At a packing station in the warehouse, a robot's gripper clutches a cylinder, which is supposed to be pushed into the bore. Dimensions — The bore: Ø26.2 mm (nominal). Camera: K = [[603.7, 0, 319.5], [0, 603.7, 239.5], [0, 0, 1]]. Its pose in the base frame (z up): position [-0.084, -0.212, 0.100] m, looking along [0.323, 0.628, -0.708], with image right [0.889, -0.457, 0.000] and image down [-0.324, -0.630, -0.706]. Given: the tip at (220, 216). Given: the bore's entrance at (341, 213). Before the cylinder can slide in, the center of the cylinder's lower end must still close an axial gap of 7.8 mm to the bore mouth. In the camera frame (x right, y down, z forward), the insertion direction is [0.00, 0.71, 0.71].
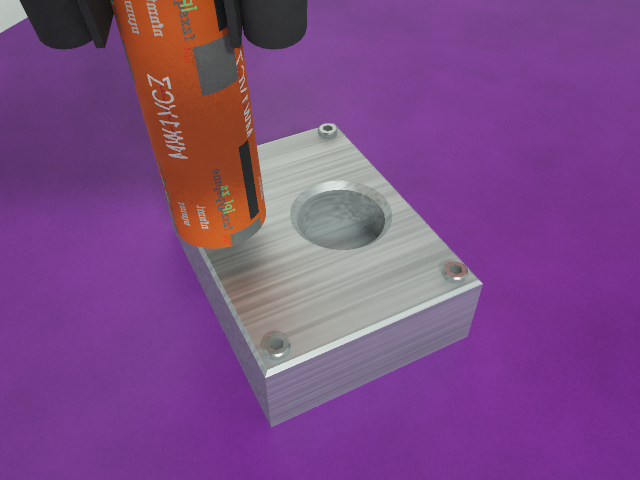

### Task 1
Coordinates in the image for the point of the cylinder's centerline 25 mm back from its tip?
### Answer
(204, 140)
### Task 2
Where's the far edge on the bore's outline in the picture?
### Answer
(336, 184)
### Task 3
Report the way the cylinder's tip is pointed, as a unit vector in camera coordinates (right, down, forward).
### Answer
[0.04, 0.72, 0.70]
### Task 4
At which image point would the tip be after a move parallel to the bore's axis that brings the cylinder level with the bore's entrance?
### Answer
(223, 236)
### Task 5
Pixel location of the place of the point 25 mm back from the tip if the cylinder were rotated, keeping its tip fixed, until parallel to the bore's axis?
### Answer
(208, 141)
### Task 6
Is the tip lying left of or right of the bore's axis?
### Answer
left
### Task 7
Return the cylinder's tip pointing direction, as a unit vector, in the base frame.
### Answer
[0.03, -0.03, -1.00]
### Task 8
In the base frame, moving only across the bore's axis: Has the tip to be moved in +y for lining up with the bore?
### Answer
no
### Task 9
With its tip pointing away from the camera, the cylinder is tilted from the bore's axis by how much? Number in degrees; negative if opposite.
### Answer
-1
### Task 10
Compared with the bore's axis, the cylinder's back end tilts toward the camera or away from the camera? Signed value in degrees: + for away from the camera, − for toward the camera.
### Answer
1
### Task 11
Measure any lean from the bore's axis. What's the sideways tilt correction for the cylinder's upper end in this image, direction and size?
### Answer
Right, 2°
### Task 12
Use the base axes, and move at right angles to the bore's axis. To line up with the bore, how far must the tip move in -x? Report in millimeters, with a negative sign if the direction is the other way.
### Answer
-34.3
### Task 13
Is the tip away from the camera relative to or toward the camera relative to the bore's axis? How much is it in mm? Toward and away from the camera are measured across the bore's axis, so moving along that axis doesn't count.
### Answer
toward, 7.0 mm
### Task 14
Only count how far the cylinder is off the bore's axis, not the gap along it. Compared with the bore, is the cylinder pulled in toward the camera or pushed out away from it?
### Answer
Pulled in
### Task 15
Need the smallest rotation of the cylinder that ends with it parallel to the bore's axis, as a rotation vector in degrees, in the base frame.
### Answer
[2, 2, 0]
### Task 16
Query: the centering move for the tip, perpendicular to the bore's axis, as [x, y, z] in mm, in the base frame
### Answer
[34.3, -6.6, 0.0]
